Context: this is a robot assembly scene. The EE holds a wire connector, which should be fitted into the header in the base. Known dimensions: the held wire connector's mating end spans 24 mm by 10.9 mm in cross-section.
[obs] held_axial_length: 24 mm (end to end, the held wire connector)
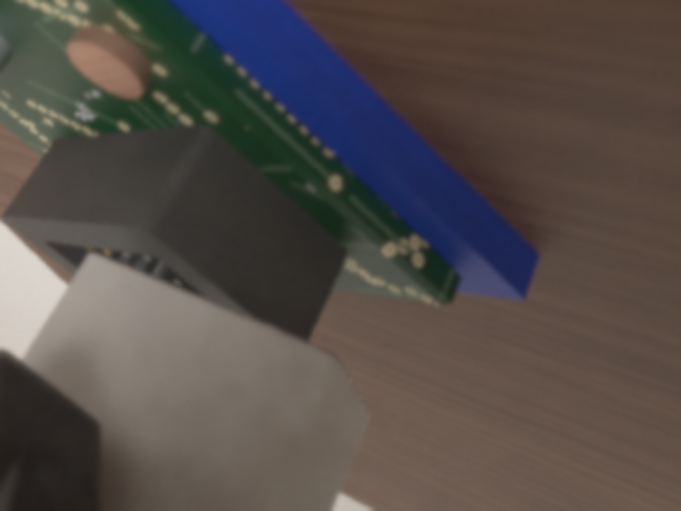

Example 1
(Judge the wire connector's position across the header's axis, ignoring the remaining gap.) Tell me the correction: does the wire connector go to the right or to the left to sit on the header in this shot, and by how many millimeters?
To the left, 8.9 millimeters
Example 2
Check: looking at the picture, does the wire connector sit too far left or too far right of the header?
Too far right
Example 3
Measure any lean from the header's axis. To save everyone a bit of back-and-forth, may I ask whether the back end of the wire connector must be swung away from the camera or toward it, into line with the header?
Away
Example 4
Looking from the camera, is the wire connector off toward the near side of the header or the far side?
Near side
